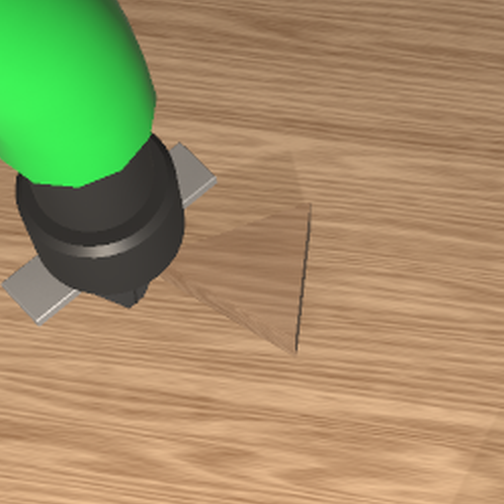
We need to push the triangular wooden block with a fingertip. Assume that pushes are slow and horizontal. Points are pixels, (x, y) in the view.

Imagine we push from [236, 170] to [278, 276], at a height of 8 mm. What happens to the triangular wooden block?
It slides, and turns clockwise by about 20° (seen from above).
